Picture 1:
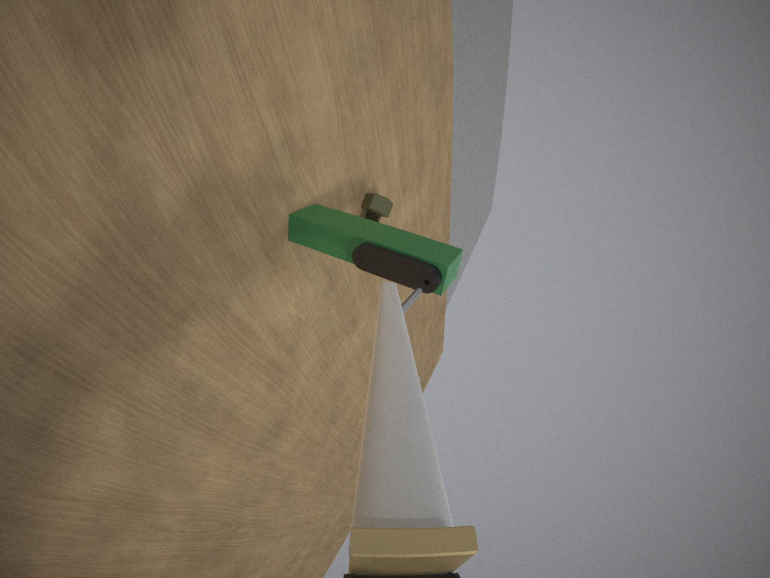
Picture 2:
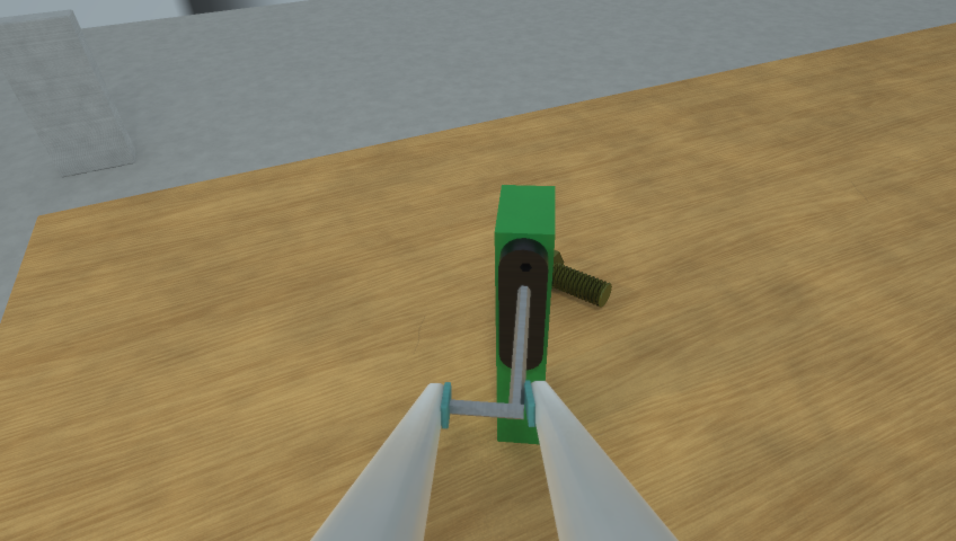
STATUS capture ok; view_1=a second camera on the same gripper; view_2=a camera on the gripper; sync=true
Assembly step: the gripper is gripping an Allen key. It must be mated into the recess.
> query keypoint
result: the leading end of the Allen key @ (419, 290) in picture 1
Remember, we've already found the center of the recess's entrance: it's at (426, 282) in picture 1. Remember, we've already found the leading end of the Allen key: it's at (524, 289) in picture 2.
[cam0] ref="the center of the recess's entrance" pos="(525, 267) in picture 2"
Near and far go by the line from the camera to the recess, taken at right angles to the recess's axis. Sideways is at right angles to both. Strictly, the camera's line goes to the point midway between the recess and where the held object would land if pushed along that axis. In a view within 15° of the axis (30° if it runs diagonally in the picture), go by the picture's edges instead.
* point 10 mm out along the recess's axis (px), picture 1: (420, 289)
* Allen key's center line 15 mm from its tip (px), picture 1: (409, 301)
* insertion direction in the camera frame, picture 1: [0.45, -0.40, 0.80]
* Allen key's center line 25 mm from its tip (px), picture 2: (520, 345)
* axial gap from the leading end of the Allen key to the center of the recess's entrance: 12 mm
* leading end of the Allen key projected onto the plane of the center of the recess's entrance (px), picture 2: (525, 267)
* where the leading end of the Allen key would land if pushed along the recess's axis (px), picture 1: (426, 282)
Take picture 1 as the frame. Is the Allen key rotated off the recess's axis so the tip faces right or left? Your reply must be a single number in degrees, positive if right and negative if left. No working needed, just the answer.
0
